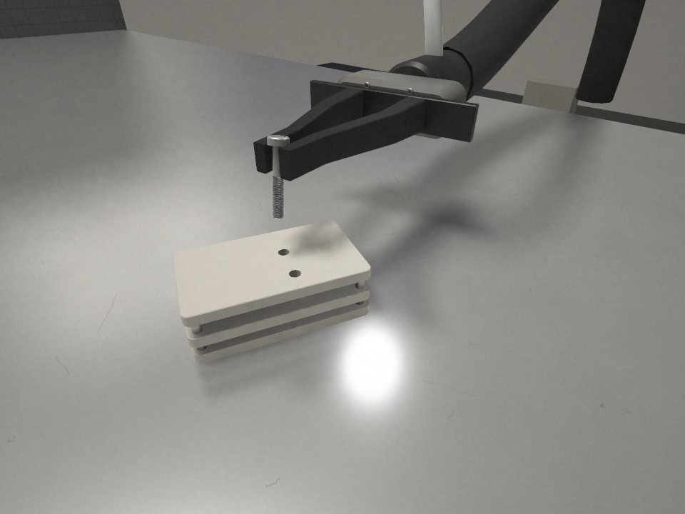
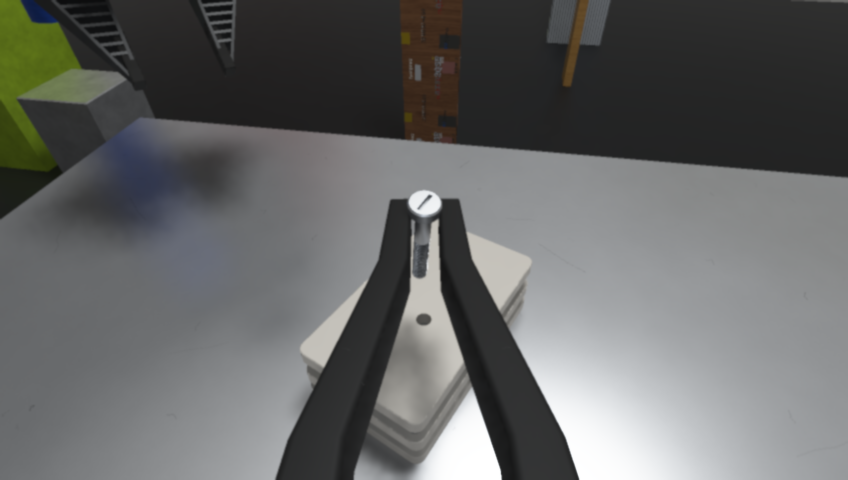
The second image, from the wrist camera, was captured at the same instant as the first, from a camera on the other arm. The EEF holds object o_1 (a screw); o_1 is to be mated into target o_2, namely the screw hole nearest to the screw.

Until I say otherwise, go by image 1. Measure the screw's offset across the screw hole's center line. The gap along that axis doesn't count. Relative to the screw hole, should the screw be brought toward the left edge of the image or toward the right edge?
It should be brought toward the right edge.

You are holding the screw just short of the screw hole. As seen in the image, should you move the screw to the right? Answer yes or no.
Yes

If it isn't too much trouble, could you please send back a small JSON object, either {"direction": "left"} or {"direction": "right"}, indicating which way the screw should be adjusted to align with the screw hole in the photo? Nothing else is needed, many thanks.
{"direction": "right"}

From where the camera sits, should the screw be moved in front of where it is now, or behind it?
behind

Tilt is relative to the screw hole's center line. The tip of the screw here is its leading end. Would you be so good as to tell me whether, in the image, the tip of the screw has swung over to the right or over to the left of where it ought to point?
It has swung 6° over to the left.

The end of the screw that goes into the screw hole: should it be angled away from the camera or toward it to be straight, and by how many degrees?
Away from the camera, 11°

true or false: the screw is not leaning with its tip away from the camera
true
